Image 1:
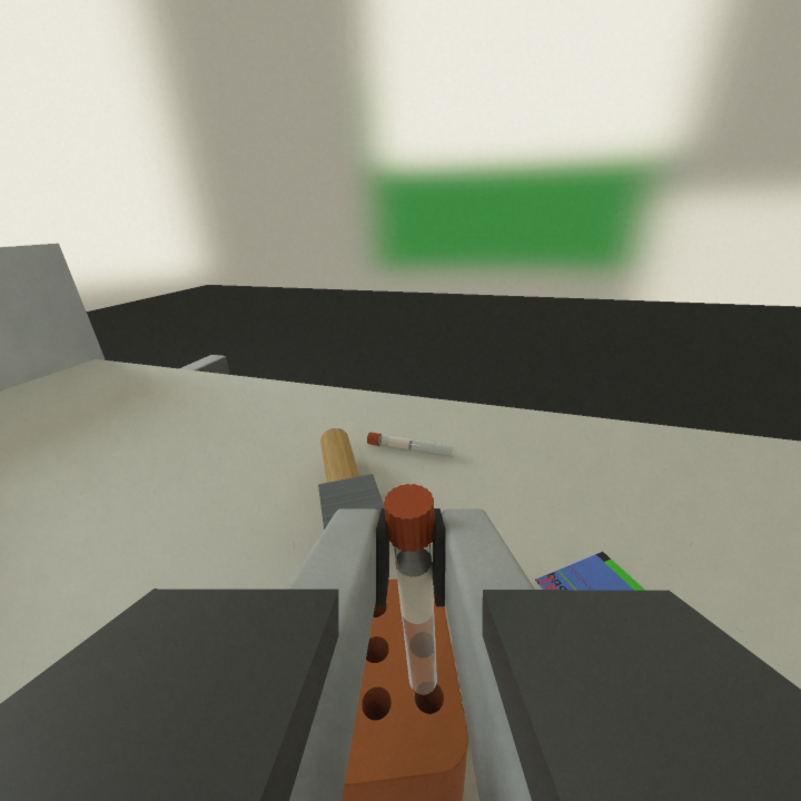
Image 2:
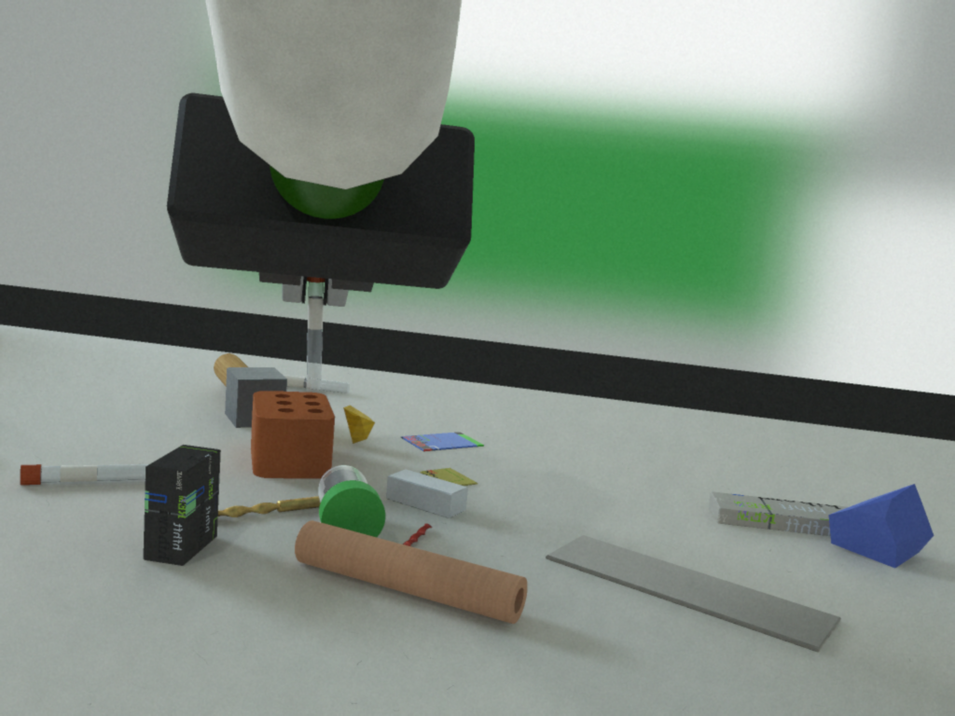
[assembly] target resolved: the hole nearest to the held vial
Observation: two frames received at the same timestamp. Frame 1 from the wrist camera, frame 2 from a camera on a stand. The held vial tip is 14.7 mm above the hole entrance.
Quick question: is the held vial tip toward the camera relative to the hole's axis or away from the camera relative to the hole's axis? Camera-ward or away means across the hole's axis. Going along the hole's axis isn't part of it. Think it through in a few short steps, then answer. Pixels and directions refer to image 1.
Image 1: tip at (423,680), hole at (429,697)
Image 2: tip at (313,387), hole at (315,410)
Let g be the gap along the axis, d the offset away from image 1's camera, and s the offset to the right in image 1
s ≈ -1.9 mm
In image 1 it looks 4.0 mm out along the axis: 0.44 g + 0.9 d + 0.01 s = 4.0
In image 2 it looks 13.5 mm out along the axis: 0.97 g + 0.26 d - 0.01 s = 13.5
Solving: g = 14.6 mm, d = -2.7 mm
Answer: Toward

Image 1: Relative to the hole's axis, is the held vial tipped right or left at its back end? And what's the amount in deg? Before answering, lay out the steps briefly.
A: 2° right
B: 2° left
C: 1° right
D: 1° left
Tip at (423,680)
50 mm back along its center line: (414,573)
If it were straight, that would be at (422,565)
The difference has a component of 7.4 px left
At about 4.06 px/mm, that's 7.4 / 4.06 = 1.8 mm
Its back end leans asin(1.8 / 50) = 2° that way, so its tip points right
Answer: B

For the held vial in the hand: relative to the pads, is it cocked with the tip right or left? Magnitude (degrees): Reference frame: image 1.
3° right

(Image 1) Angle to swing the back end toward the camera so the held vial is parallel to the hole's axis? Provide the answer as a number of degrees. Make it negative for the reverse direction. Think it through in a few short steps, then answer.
Tip at (423,680)
50 mm back along its center line: (414,573)
If it were straight, that would be at (422,565)
The difference has a component of 8.2 px toward the camera
At about 3.36 px/mm, that's 8.2 / 3.36 = 2.4 mm
Its back end leans asin(2.4 / 50) = 3° that way, so its tip points away from the camera
Answer: -3

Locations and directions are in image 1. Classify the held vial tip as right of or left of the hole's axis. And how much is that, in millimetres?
1.9 mm left

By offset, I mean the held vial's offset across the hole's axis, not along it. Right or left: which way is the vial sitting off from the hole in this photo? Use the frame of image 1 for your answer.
left

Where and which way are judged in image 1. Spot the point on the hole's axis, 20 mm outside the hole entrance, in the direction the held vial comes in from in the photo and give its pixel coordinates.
(429,660)

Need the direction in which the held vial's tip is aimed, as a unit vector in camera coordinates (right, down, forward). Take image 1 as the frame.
[0.06, 0.87, 0.49]

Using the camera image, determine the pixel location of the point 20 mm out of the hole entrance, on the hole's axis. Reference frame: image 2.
(317,378)

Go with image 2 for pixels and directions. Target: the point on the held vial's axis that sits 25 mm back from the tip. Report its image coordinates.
(314,347)

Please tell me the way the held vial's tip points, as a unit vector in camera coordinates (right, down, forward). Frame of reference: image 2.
[-0.06, 0.97, 0.24]

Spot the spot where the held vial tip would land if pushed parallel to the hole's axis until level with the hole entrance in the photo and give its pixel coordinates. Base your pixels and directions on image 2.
(312,411)

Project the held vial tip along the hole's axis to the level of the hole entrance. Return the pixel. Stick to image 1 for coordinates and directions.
(423,706)

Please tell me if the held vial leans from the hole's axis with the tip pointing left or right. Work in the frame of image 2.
Right

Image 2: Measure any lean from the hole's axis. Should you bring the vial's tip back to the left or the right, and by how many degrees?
The left, 2°
